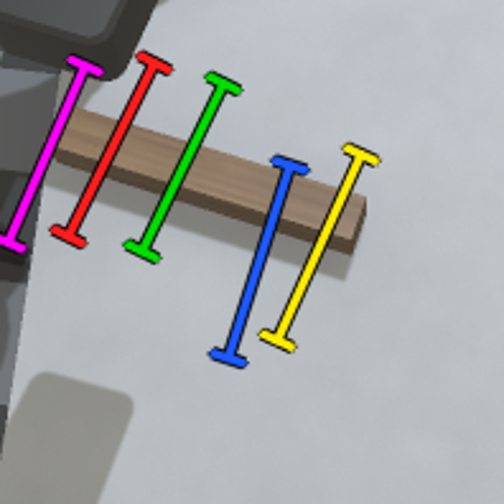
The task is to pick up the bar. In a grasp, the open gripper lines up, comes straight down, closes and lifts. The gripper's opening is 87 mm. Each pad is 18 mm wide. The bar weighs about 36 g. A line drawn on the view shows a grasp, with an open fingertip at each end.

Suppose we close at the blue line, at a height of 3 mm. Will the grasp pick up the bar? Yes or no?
Yes
